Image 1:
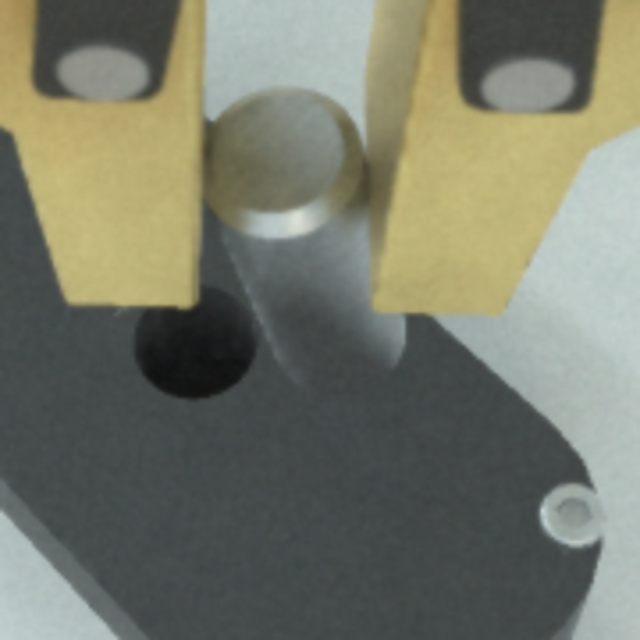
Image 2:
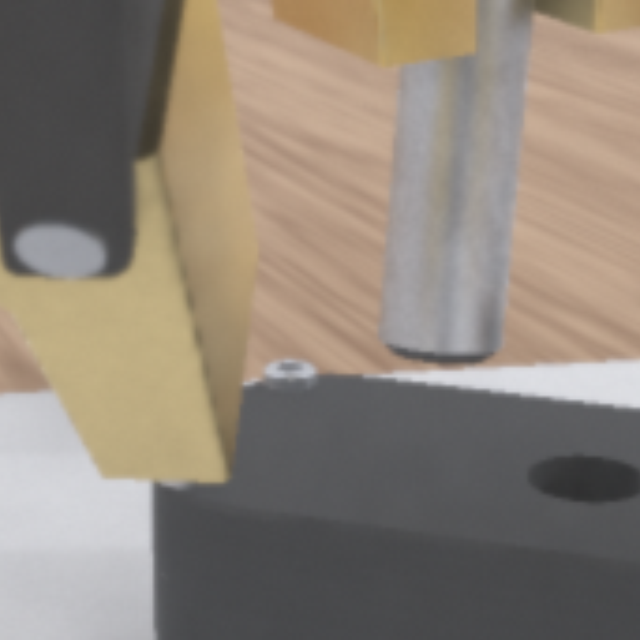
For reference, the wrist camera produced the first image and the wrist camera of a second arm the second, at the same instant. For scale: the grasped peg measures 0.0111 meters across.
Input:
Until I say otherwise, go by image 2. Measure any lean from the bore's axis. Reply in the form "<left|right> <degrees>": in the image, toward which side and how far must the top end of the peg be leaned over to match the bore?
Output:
left 3

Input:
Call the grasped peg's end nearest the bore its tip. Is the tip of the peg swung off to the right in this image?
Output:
No.
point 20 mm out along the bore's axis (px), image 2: [599, 270]
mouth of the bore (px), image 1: [195, 341]

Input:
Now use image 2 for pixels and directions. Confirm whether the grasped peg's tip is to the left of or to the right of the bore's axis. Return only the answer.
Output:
left

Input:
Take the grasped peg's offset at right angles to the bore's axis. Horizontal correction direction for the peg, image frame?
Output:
right
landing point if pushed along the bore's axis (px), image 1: [341, 395]
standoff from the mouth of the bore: 12.4 mm
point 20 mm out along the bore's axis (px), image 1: [175, 239]

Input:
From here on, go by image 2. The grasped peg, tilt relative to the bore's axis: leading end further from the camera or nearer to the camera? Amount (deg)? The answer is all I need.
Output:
nearer, 7 degrees
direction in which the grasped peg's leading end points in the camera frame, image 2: [-0.09, 0.97, 0.20]
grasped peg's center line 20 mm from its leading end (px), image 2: [458, 128]
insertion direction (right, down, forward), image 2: [-0.04, 0.95, 0.32]
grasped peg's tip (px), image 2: [439, 353]
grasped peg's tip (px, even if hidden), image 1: [340, 337]
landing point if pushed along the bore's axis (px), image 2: [434, 482]
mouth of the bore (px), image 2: [586, 478]

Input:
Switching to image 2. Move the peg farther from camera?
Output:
Yes

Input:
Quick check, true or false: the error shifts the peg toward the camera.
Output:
True

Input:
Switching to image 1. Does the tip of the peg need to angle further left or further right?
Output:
Further left

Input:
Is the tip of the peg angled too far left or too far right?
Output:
Too far right

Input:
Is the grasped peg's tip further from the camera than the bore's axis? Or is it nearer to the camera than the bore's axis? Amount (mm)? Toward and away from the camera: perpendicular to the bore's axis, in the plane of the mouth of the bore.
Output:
nearer, 6.8 mm

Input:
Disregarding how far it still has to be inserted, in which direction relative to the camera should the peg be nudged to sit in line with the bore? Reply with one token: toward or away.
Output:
away
